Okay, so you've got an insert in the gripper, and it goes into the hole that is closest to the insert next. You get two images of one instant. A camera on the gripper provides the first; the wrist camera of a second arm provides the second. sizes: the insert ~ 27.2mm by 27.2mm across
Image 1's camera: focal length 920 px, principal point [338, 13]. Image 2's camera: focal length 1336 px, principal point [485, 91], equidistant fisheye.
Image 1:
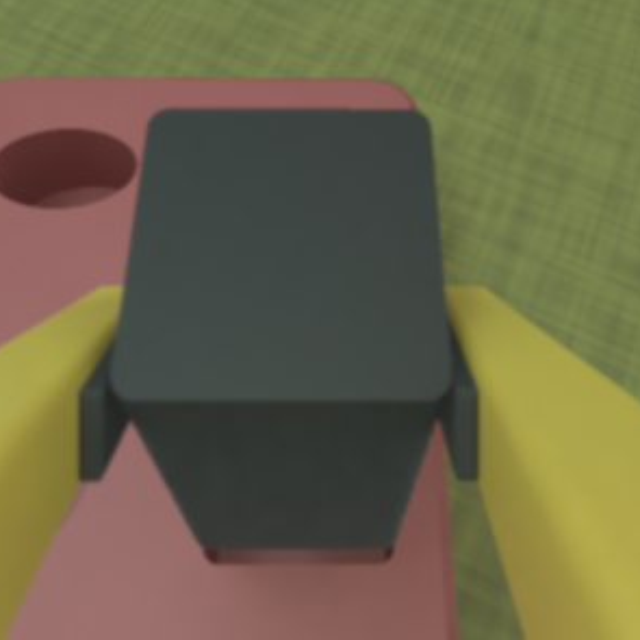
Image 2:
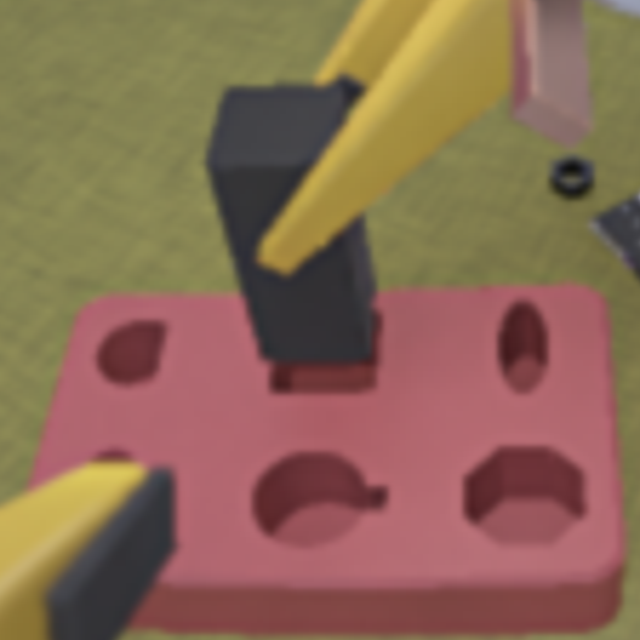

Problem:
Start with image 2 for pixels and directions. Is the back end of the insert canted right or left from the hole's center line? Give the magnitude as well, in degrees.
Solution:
0°

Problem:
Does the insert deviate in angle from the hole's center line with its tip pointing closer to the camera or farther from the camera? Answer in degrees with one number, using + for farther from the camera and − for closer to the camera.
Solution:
0

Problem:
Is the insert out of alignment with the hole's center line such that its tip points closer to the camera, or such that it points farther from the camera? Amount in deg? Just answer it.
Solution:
0°

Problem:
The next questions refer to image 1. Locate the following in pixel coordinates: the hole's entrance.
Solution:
[300, 459]

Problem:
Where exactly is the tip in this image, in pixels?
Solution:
[298, 438]

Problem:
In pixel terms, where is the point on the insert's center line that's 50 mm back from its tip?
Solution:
[289, 297]

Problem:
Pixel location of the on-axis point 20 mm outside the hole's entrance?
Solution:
[297, 422]

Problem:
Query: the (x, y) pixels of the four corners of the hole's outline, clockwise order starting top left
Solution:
[216, 366], [387, 366], [395, 564], [201, 565]

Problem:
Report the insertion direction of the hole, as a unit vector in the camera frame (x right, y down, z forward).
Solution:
[-0.01, 0.63, 0.78]

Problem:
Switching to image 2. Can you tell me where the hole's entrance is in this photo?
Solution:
[326, 350]

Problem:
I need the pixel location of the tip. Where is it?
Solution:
[319, 320]

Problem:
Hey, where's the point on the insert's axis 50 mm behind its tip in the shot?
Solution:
[284, 168]

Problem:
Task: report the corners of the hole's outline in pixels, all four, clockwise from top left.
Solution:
[279, 311], [383, 309], [376, 392], [266, 393]

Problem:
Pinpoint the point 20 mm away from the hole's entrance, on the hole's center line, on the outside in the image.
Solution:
[314, 297]

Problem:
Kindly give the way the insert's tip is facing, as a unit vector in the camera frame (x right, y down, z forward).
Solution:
[0.07, 0.78, 0.62]

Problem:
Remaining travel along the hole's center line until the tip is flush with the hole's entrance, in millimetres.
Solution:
11.9 mm

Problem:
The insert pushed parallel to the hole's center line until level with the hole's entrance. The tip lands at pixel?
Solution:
[326, 351]

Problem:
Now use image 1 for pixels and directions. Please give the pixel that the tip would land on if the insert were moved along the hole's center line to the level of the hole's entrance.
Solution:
[300, 459]

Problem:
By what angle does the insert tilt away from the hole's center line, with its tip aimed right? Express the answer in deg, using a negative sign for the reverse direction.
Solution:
0

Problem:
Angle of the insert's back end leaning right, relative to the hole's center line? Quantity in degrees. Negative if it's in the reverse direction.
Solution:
0
